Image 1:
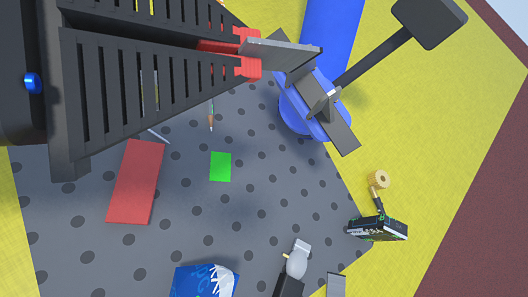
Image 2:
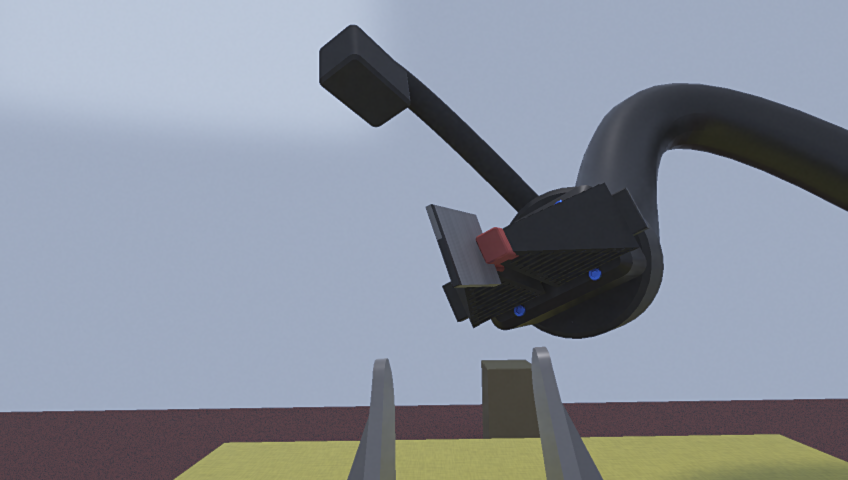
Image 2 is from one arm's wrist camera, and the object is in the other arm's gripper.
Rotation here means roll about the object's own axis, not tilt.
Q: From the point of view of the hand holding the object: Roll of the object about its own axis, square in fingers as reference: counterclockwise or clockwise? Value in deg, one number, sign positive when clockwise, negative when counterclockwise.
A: -5.1
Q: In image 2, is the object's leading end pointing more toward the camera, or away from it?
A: toward
